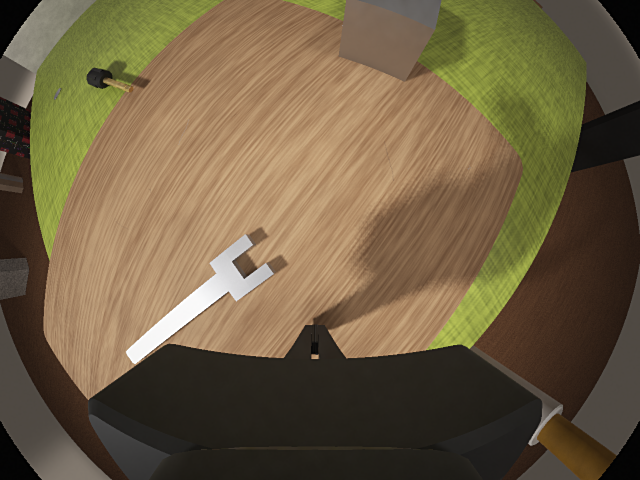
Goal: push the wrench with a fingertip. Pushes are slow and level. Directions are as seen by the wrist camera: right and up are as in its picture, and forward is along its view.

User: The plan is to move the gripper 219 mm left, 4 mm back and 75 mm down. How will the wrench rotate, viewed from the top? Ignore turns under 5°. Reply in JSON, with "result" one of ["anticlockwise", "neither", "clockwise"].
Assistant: {"result": "neither"}

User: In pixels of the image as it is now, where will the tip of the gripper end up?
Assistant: [115, 367]
